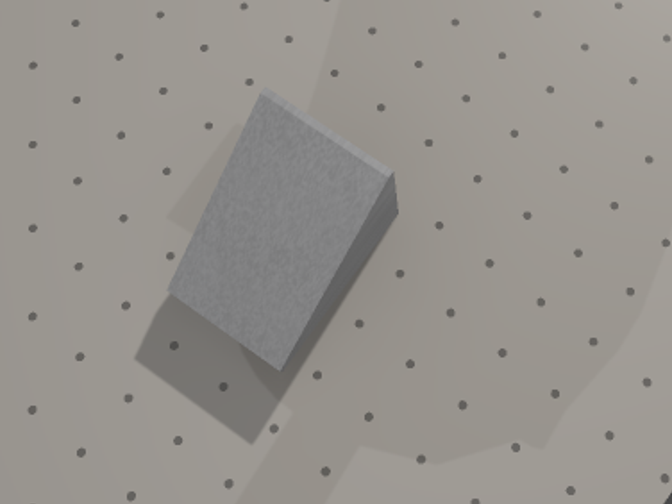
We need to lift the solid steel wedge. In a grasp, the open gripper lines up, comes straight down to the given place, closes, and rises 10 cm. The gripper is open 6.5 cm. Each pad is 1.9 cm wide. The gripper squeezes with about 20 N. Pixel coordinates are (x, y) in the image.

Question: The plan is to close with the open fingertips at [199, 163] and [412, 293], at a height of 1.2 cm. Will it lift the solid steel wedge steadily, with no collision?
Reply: Yes.
